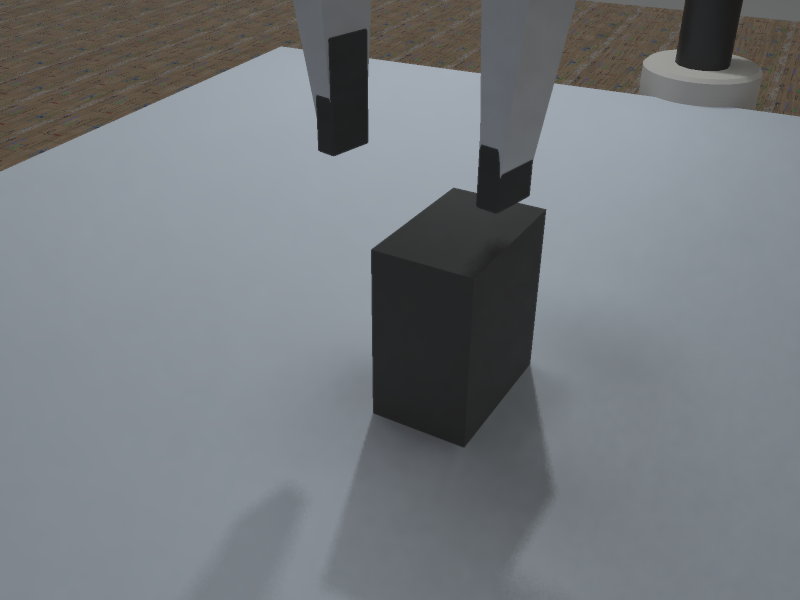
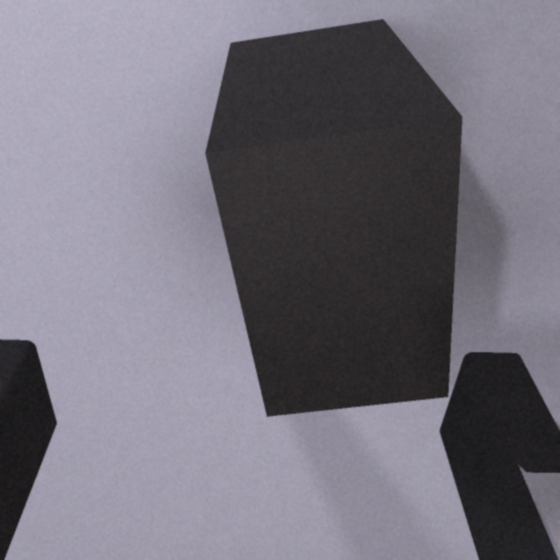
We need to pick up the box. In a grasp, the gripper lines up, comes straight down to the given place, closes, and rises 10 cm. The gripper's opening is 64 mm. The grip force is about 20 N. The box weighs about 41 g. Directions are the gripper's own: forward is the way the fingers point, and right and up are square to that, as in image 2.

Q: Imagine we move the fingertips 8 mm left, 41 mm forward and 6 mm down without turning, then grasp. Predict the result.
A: A finger hits the box on the way in.

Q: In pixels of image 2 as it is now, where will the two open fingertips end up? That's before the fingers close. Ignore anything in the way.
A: (77, 268) and (363, 277)
